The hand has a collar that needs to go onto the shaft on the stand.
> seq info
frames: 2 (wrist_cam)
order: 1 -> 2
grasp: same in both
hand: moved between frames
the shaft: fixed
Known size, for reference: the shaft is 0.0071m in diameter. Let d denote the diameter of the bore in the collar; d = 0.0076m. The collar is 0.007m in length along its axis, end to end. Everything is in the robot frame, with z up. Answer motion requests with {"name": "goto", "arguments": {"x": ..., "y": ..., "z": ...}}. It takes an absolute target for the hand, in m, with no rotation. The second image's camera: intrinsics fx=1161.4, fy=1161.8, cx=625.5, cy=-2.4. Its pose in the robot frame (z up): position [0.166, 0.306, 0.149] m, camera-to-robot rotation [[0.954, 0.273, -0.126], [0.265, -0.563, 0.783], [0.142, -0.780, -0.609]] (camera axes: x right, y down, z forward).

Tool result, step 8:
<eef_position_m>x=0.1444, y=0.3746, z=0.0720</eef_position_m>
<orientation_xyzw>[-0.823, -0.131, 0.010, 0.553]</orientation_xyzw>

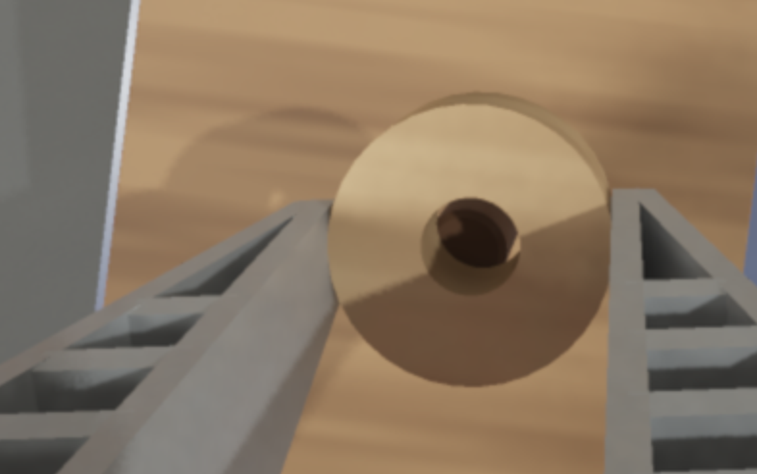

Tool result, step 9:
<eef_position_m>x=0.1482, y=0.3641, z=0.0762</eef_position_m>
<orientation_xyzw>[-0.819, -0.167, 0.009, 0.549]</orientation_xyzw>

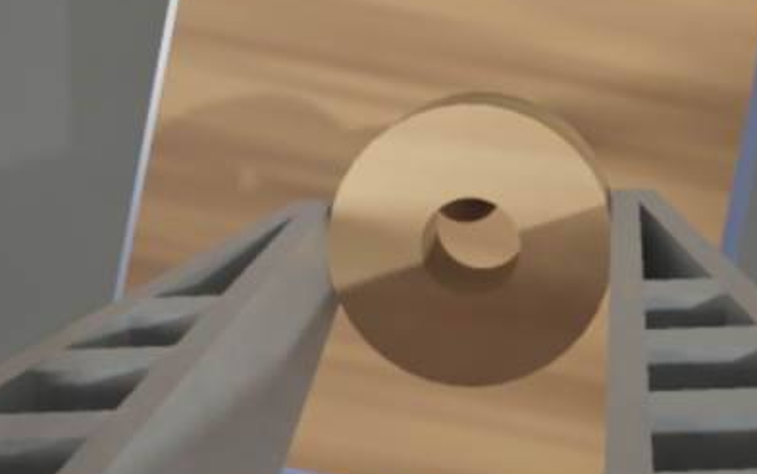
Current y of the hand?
0.3641 m
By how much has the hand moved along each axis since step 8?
x=0.0038, y=-0.0105, z=0.0042
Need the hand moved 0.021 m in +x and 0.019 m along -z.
{"name": "goto", "arguments": {"x": 0.1692, "y": 0.3641, "z": 0.0572}}
